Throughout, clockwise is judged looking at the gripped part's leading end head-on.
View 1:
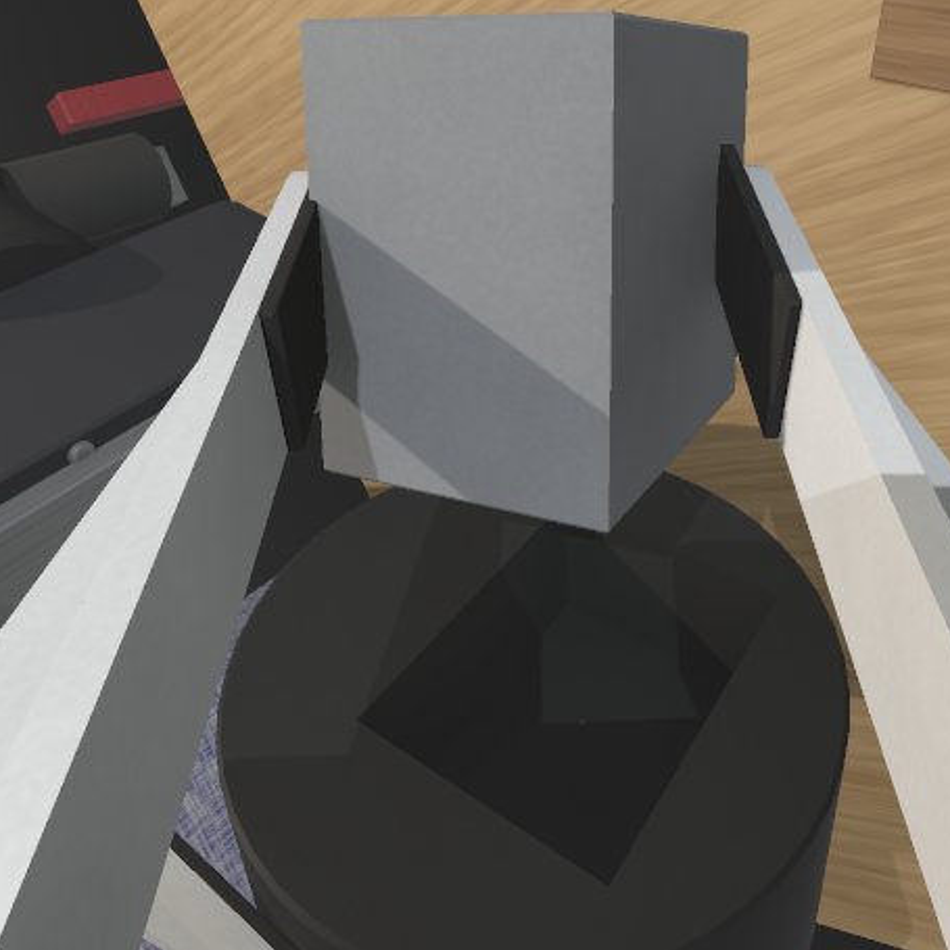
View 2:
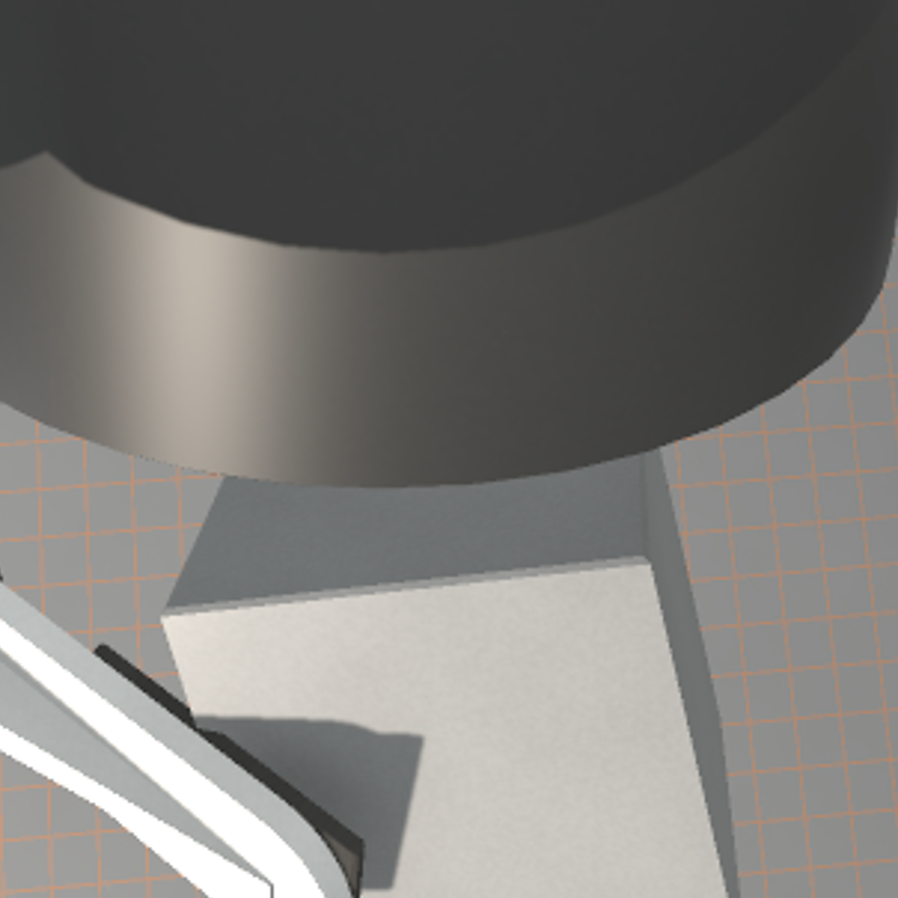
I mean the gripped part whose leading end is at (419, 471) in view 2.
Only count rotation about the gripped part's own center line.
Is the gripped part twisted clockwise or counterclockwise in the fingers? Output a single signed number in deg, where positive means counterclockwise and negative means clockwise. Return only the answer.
28
